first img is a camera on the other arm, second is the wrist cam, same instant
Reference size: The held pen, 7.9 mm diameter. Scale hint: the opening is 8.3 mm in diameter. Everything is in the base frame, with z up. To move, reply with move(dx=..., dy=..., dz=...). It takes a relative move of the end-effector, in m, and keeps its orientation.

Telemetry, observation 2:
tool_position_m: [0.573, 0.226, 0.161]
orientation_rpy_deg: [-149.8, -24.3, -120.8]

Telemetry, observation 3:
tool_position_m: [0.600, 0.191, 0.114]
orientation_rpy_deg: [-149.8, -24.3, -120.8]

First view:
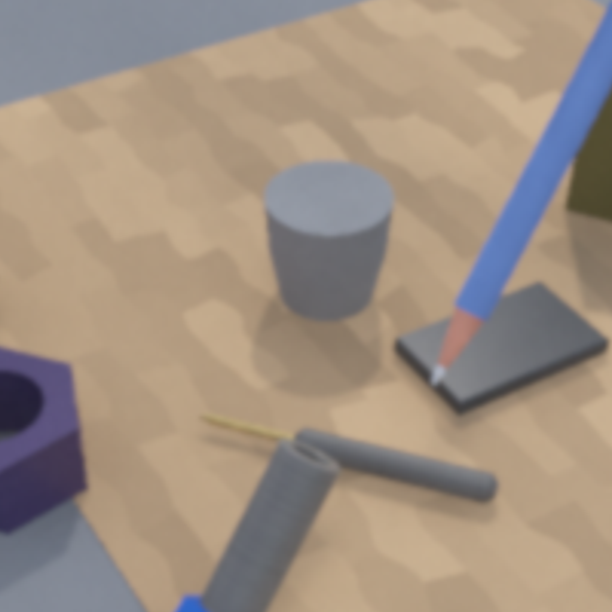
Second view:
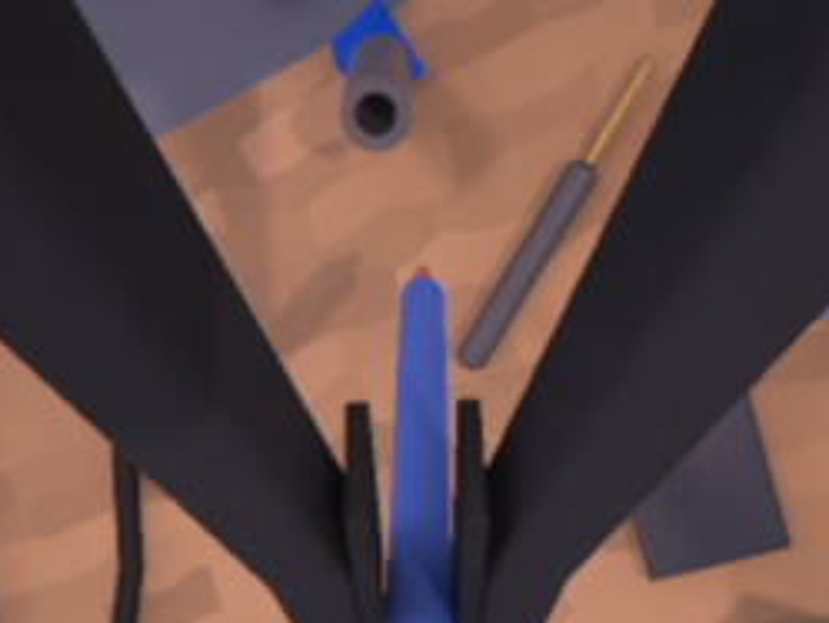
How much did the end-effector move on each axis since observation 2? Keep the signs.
[0.027, -0.035, -0.047]
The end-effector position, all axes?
[0.600, 0.191, 0.114]
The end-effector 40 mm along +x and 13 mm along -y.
move(dx=0.040, dy=-0.013, dz=0.000)
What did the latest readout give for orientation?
[-149.8, -24.3, -120.8]
